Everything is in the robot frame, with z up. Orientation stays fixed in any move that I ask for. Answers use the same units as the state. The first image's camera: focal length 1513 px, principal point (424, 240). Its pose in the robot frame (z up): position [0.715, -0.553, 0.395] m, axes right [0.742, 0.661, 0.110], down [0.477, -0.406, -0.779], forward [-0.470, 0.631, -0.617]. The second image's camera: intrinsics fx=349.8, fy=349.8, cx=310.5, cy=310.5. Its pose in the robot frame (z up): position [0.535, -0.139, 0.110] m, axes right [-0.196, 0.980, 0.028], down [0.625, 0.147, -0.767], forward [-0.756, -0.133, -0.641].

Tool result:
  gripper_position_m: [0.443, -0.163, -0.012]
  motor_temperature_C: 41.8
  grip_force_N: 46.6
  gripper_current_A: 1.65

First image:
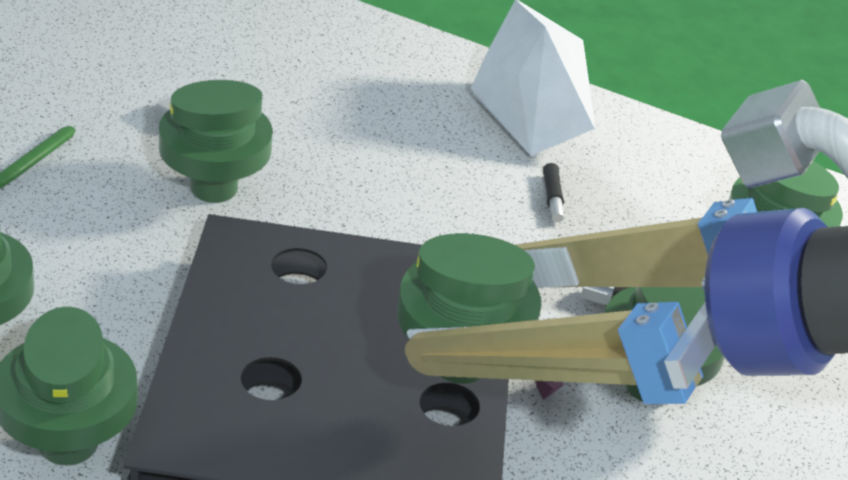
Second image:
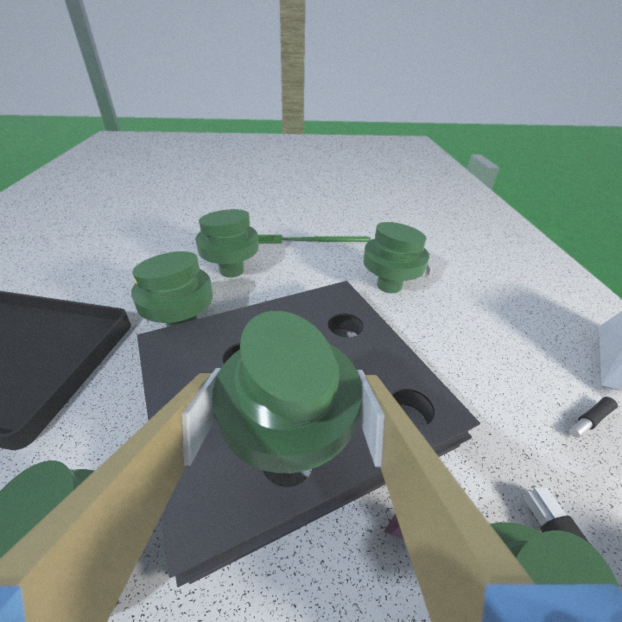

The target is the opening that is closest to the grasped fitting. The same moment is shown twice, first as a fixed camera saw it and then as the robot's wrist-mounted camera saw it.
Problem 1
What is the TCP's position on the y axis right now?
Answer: -0.163
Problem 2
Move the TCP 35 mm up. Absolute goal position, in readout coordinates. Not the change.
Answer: [0.443, -0.163, 0.023]
